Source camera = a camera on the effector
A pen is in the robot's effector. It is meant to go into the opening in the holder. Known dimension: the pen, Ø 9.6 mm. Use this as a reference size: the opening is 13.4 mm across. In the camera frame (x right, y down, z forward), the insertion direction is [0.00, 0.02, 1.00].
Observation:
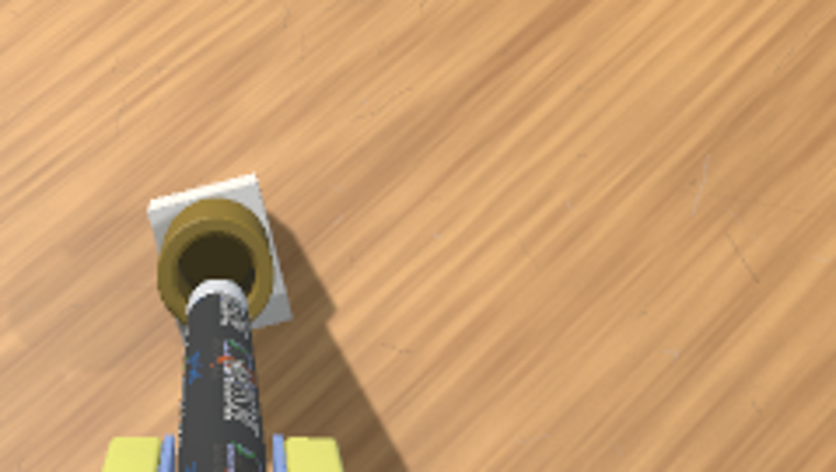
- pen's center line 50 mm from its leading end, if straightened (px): (216,374)
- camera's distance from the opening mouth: 30.2 cm
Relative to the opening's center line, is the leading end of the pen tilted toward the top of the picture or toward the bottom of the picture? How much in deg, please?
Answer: 0°
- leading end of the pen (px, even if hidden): (217,308)
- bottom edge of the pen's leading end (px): (217,332)
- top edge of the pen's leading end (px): (217,284)
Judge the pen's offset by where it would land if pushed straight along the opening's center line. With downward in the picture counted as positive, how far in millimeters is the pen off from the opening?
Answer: +3 mm
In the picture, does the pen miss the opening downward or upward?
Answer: It misses downward in the picture.
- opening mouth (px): (215,275)
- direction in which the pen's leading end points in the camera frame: [0.00, 0.02, 1.00]
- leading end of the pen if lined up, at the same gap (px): (215,289)
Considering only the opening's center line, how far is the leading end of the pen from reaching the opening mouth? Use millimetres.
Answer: Hard to tell when looking along the axis: probably 7 to 38 mm. A side view would settle it.
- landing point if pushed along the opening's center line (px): (218,292)
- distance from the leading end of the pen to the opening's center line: 3 mm
